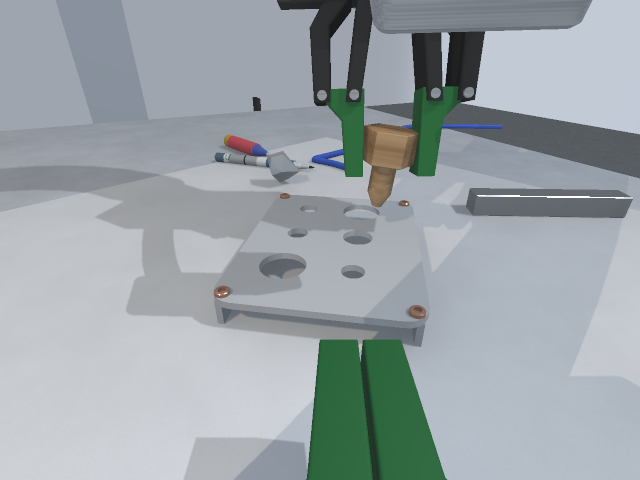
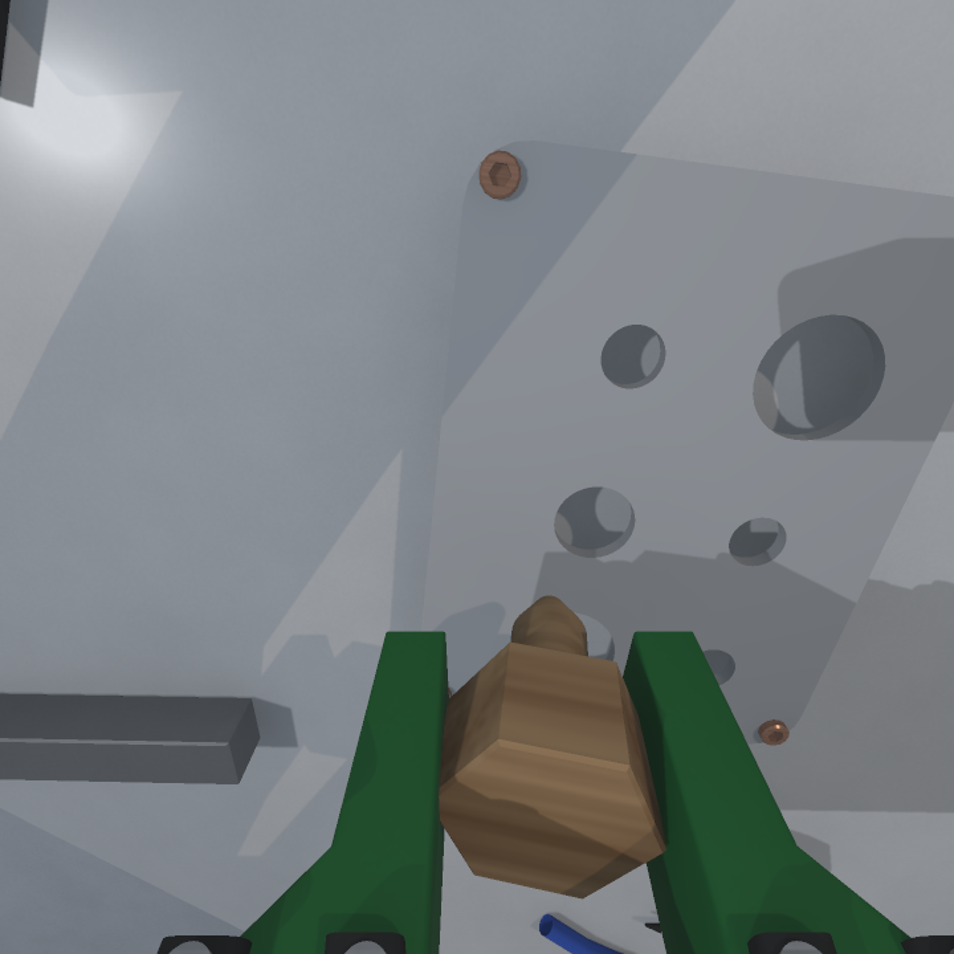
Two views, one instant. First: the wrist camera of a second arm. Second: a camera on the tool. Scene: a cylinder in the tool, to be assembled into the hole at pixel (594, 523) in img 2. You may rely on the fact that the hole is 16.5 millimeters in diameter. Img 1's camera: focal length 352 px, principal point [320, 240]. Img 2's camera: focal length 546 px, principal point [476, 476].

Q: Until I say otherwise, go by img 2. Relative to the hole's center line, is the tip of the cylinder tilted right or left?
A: Right

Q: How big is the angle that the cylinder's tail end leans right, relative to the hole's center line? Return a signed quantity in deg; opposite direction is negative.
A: -6

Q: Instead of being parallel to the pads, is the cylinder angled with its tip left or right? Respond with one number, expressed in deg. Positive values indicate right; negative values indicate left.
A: 8

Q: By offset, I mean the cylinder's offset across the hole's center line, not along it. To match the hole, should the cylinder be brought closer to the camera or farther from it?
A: Closer

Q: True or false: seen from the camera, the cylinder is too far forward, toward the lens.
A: False

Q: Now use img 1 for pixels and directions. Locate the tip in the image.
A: [376, 205]

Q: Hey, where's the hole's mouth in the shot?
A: [357, 237]

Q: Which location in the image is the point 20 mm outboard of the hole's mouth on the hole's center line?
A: [359, 204]

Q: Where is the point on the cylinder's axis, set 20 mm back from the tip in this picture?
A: [383, 170]

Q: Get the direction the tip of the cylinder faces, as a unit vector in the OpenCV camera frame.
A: [-0.11, 0.87, 0.48]

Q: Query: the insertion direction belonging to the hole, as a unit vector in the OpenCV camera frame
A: [0.00, 0.87, 0.49]

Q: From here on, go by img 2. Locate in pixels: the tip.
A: [549, 607]

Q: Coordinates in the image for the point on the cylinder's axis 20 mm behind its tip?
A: [547, 688]

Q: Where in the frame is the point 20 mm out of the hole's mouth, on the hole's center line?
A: [614, 578]

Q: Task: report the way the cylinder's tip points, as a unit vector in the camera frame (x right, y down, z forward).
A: [0.14, -0.41, 0.90]

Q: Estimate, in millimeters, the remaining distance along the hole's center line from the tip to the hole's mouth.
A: 15 mm

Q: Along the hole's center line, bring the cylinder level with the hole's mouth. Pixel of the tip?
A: [542, 562]

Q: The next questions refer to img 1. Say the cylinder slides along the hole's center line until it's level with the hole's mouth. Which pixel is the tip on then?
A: [374, 229]

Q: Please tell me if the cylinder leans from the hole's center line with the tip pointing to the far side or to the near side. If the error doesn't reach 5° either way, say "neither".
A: neither
